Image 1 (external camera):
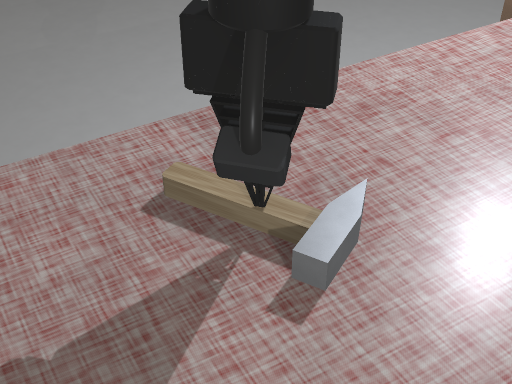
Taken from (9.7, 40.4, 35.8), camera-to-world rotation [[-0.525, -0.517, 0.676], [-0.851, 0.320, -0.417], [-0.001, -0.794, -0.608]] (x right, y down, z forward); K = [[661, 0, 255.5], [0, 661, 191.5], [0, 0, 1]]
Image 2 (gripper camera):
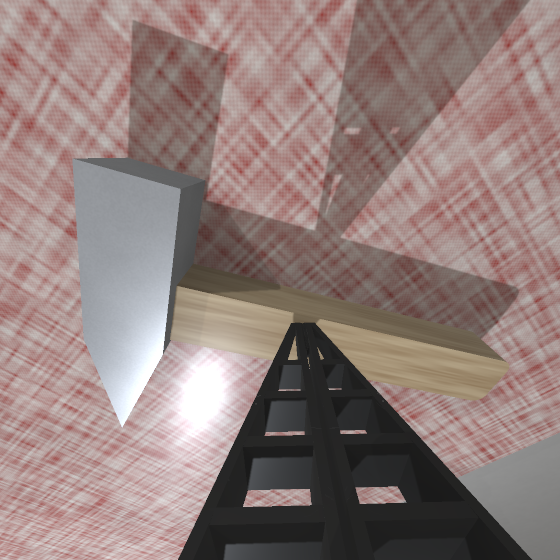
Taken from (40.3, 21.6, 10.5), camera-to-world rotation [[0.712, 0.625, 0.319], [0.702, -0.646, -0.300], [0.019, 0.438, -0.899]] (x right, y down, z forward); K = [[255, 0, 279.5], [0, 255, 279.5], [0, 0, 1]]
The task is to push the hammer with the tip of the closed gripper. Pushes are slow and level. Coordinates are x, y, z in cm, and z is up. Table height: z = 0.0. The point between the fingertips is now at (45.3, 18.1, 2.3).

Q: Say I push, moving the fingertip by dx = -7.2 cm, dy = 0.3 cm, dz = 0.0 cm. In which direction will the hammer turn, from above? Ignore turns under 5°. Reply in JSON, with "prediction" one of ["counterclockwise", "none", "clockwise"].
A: {"prediction": "counterclockwise"}
